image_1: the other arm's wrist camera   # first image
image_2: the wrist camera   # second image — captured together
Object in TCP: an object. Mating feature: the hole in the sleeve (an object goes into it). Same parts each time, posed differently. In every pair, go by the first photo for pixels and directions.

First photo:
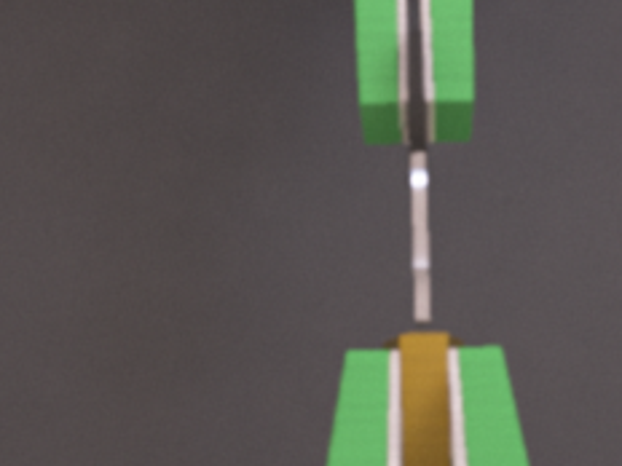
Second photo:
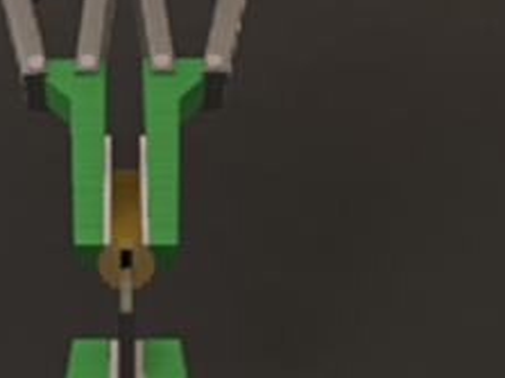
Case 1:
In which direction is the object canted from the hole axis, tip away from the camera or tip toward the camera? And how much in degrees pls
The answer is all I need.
0°
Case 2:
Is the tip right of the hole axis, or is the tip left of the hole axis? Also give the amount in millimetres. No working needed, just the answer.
0.0 mm
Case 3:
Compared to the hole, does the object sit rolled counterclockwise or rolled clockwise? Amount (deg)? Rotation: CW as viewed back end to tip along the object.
0°
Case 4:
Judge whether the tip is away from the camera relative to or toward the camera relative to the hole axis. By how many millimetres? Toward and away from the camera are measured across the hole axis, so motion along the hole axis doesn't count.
0.0 mm
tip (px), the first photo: (422, 322)
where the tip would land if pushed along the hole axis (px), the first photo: (423, 346)

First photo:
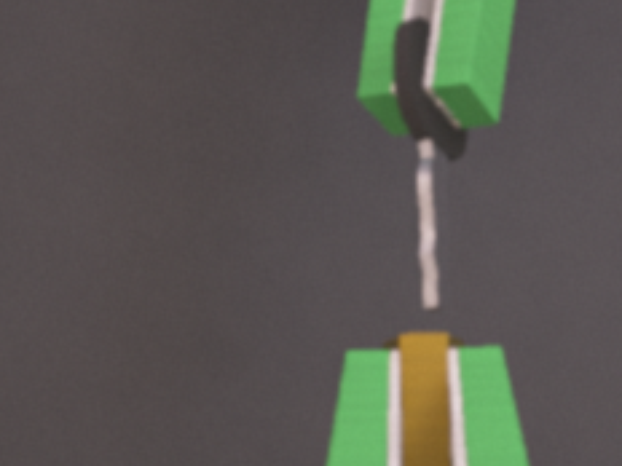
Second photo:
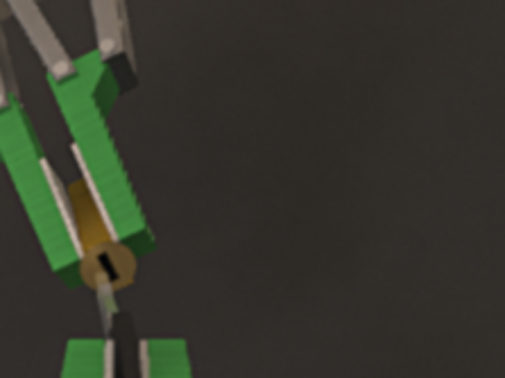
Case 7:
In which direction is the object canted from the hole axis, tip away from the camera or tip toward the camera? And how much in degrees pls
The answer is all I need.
0°
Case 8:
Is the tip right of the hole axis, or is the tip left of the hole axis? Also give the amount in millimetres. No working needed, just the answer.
right, 2.0 mm
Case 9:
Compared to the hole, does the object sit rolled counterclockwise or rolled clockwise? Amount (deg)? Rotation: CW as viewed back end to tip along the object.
clockwise, 26°
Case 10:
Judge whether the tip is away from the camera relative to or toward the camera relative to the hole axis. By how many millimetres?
toward, 1.6 mm
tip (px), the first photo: (433, 309)
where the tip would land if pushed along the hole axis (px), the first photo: (435, 343)

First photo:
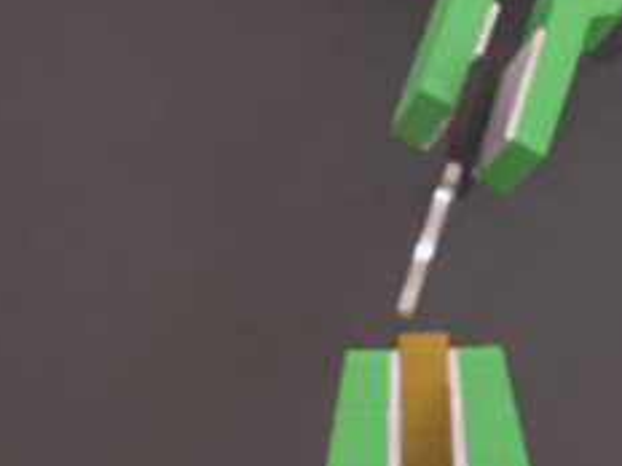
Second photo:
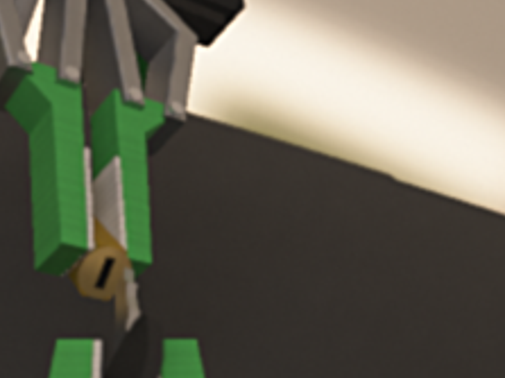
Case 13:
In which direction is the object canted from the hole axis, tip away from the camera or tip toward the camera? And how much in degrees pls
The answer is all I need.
toward, 12°
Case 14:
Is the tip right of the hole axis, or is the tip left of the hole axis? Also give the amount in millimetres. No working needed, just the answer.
left, 3.2 mm
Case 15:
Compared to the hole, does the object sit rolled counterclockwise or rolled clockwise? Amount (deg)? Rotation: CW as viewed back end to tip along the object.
clockwise, 1°
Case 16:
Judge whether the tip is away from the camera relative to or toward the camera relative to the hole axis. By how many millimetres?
toward, 3.0 mm
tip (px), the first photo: (404, 313)
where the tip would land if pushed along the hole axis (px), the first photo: (405, 341)

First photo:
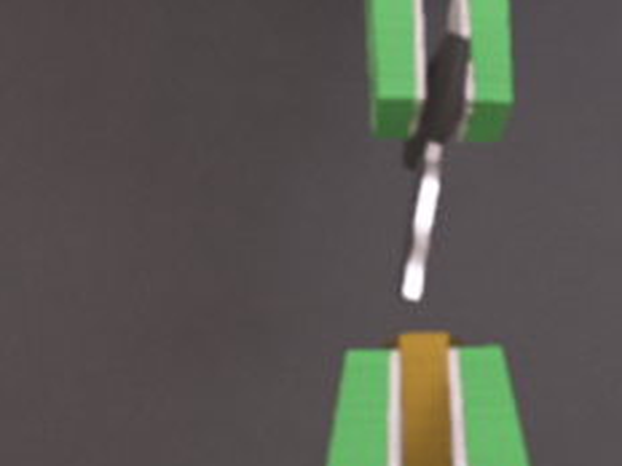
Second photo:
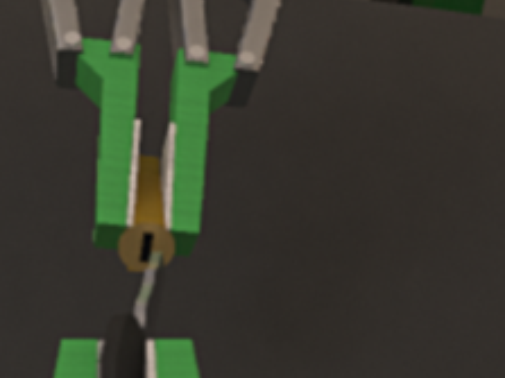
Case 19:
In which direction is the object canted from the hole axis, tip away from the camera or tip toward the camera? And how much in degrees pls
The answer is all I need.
toward, 8°
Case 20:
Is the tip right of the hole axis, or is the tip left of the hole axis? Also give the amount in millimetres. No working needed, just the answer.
left, 2.4 mm
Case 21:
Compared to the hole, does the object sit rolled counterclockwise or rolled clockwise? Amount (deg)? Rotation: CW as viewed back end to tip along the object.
counterclockwise, 22°
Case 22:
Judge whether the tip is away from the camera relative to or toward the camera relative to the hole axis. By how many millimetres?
toward, 2.1 mm
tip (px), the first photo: (408, 299)
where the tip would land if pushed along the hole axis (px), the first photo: (409, 343)

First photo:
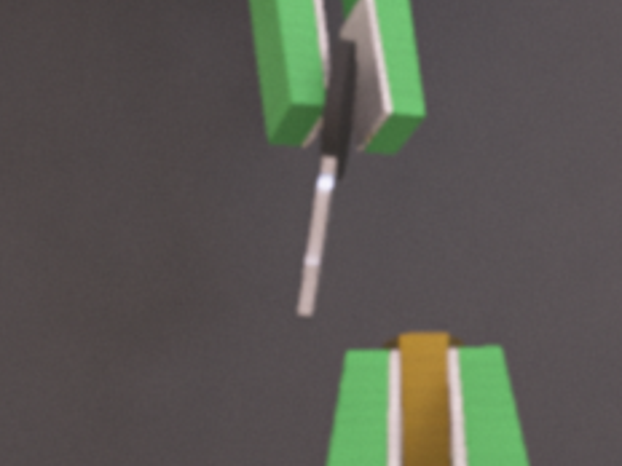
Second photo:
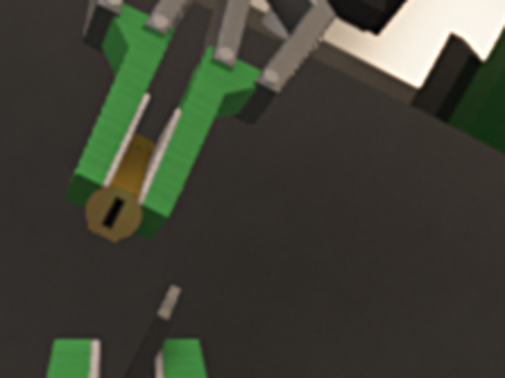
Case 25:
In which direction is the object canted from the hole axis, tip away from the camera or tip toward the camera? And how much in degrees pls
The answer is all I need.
0°
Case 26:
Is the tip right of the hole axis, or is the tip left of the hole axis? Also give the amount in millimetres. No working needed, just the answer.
left, 21.6 mm
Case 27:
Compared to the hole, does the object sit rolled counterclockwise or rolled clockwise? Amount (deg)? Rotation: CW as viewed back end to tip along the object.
counterclockwise, 2°
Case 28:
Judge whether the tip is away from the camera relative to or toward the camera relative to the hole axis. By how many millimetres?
away, 9.8 mm
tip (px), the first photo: (305, 316)
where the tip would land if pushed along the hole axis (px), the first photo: (304, 361)
